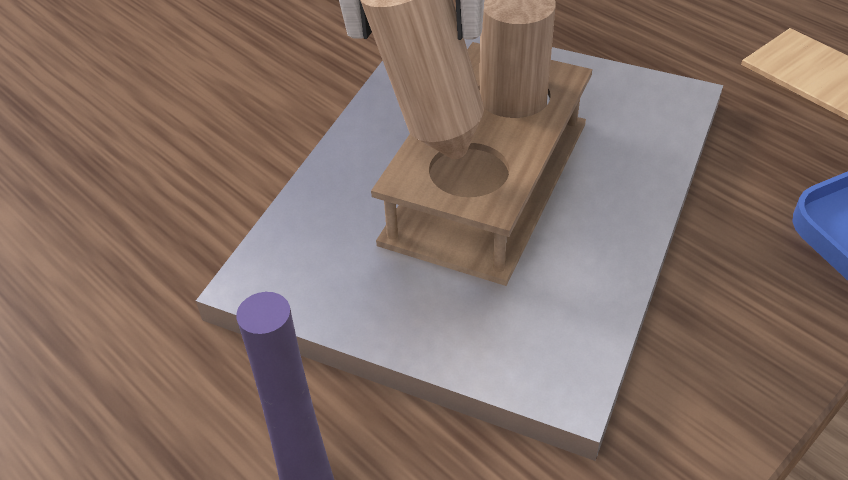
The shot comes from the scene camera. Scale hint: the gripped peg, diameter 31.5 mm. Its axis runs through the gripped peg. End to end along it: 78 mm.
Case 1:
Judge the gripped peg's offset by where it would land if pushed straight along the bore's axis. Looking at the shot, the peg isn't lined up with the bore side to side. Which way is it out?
Left
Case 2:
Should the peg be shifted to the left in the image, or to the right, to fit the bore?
It should be shifted to the right.
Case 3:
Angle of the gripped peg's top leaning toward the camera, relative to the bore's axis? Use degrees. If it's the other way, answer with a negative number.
-3.8
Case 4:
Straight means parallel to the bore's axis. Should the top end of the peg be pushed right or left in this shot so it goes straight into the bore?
Right.
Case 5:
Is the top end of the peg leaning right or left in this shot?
Left.
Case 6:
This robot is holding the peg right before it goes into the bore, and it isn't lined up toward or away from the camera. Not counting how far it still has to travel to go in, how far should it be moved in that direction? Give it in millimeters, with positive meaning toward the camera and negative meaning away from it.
-3.9 mm
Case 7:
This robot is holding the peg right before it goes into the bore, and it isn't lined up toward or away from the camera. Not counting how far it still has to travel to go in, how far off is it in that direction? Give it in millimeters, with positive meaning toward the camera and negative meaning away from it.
+3.9 mm
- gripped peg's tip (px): (457, 153)
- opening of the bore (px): (469, 169)
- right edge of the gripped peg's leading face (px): (466, 151)
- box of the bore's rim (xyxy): [428, 142, 509, 197]
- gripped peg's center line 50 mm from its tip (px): (423, 50)
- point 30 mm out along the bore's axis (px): (469, 113)
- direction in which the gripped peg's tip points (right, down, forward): [0.28, 0.70, 0.65]
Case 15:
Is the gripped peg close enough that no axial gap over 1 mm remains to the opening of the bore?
no
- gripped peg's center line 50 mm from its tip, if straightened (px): (457, 51)
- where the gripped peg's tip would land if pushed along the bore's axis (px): (457, 175)
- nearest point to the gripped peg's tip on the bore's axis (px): (469, 147)
